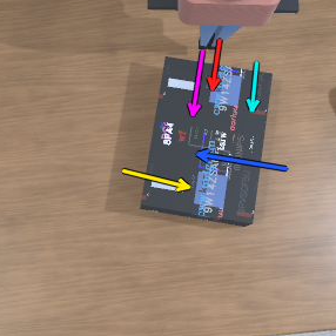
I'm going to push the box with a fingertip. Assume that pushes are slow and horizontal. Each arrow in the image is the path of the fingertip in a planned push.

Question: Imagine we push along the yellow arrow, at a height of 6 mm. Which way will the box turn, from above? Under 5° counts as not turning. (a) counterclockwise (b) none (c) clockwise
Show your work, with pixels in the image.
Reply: The push goes from (123, 171) to (188, 187).
In the image, it goes mostly right.
The center of mass is at (205, 142).
The push's line passes below the center of mass.
Pushing right, below the center of mass, turns it counterclockwise.
Answer: a
